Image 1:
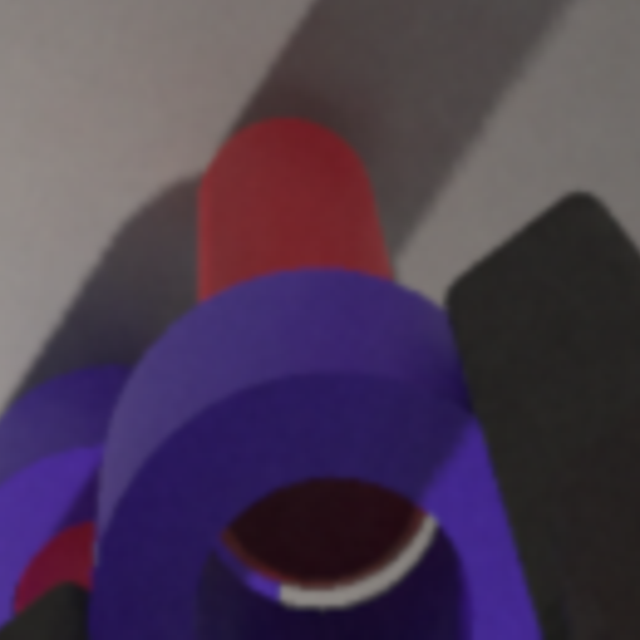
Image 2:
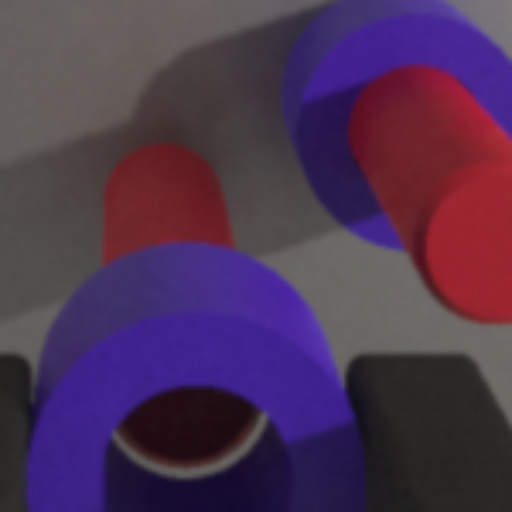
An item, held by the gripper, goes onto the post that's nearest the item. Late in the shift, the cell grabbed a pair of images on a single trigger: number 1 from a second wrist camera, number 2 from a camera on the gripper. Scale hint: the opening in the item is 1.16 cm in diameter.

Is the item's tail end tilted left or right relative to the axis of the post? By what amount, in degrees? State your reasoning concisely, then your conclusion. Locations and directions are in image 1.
Leading end at (318, 482)
10 mm back along its center line: (329, 579)
If it were straight, that would be at (330, 579)
The difference has a component of 0.4 px left
At about 23.45 px/mm, that's 0.4 / 23.45 = 0.0 mm
Its tail end leans asin(0.0 / 10) = 0° that way
So: 0°

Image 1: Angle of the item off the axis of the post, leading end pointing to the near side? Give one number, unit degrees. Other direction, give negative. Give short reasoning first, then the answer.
Leading end at (318, 482)
10 mm back along its center line: (329, 579)
If it were straight, that would be at (330, 579)
The difference has a component of 0.4 px to the far side
At about 23.45 px/mm, that's 0.4 / 23.45 = 0.0 mm
Its tail end leans asin(0.0 / 10) = 0° that way
So: 0
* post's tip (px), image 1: (318, 479)
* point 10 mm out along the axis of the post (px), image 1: (329, 575)
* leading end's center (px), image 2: (185, 391)
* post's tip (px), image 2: (184, 391)
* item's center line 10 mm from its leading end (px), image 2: (193, 456)
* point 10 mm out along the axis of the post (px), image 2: (192, 456)
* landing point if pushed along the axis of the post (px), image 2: (185, 390)
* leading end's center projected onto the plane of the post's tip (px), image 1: (318, 481)
